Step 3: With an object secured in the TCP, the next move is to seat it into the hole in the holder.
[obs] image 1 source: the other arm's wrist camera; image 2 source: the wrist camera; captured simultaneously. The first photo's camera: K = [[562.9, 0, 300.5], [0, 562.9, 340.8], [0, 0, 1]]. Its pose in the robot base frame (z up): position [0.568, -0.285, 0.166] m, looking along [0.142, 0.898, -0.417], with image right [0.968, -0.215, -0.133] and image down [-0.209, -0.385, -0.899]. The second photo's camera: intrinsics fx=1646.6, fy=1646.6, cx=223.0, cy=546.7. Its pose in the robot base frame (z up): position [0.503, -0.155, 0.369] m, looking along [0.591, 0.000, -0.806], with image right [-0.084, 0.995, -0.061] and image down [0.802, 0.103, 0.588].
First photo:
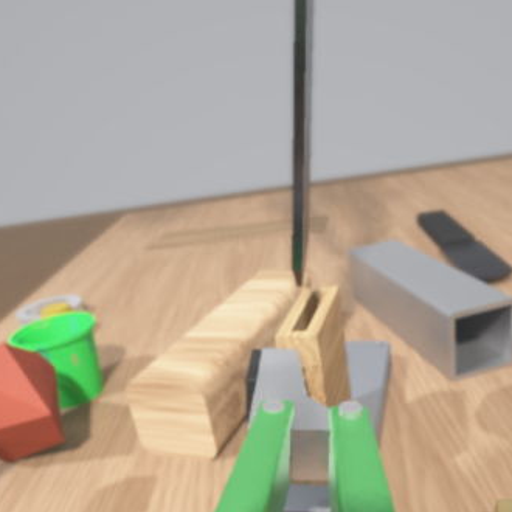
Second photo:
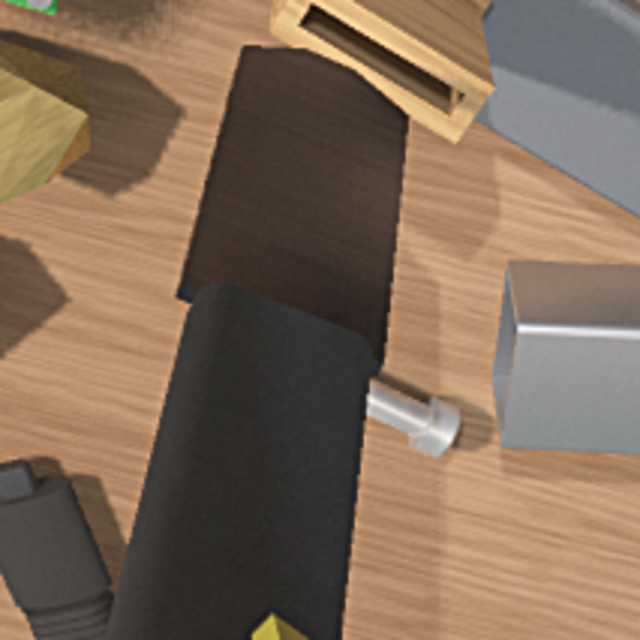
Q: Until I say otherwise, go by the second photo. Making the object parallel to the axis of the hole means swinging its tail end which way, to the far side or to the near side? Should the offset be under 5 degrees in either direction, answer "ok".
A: near side
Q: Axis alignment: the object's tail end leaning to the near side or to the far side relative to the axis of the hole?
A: far side
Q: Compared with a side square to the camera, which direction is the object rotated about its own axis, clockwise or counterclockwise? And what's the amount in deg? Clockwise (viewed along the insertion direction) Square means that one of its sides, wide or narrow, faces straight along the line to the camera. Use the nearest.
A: 14 degrees clockwise
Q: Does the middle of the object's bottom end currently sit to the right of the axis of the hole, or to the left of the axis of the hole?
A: left
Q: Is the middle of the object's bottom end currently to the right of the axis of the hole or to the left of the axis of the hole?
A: left
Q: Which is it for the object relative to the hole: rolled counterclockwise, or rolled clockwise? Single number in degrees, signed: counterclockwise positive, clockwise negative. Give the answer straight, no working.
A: 8
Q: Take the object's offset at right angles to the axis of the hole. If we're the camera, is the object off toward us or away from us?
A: toward us
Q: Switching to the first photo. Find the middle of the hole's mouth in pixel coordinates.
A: [309, 309]
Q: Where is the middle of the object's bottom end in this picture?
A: [300, 281]
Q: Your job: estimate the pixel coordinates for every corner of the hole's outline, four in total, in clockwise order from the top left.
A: [312, 291], [326, 290], [306, 330], [290, 331]
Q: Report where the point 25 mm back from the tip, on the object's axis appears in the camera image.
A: [302, 183]
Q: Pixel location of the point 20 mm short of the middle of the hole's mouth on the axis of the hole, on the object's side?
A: [300, 241]
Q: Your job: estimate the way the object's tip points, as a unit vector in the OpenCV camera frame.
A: [-0.01, 0.89, 0.45]
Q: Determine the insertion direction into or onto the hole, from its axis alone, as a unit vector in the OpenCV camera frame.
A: [0.13, 0.90, 0.42]
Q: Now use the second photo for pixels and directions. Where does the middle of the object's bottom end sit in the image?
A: [328, 61]
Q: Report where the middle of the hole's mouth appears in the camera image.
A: [382, 60]
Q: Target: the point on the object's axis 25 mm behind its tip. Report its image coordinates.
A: [313, 144]
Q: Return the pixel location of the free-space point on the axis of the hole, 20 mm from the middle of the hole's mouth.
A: [384, 106]
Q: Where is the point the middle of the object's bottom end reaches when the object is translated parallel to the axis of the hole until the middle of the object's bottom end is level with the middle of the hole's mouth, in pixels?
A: [329, 35]
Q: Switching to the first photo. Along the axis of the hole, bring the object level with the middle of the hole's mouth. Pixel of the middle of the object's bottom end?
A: [306, 322]
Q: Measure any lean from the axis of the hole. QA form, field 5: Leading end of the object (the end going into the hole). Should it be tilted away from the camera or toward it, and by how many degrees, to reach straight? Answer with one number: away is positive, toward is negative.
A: -2°
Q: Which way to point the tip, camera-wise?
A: Toward the camera.
